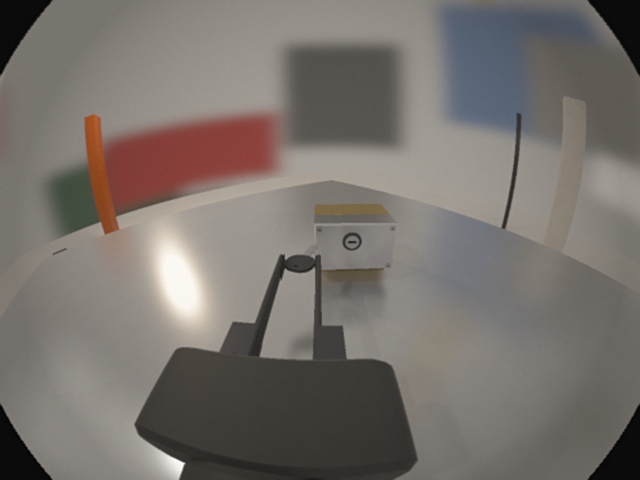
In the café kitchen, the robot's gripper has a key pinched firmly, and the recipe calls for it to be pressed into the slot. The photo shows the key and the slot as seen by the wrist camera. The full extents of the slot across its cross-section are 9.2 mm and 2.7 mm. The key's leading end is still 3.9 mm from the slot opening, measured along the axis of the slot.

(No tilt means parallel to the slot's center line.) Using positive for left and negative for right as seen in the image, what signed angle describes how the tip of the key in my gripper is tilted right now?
-21°
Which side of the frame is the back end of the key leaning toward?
Left
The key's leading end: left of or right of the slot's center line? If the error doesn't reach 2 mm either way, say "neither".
left
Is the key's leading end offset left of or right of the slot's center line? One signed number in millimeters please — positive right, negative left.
-37.5
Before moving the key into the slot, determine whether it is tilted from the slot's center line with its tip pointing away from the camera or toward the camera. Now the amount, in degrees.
away, 4 degrees
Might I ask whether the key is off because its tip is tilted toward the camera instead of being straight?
No
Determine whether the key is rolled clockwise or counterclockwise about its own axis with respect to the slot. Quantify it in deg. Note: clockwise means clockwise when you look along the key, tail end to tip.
Unclear from this view: probably between 20 degrees clockwise and 12 degrees counterclockwise. A closer look or another angle would help.
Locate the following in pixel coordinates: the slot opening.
(352, 242)
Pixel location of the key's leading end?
(316, 245)
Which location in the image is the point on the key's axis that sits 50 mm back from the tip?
(294, 268)
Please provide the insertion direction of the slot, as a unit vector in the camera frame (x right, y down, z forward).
[0.00, -0.43, 0.90]
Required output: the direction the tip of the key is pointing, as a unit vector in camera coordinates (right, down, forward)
[0.36, -0.39, 0.85]
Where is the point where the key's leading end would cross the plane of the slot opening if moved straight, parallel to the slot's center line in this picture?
(316, 243)
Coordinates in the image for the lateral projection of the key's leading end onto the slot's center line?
(352, 243)
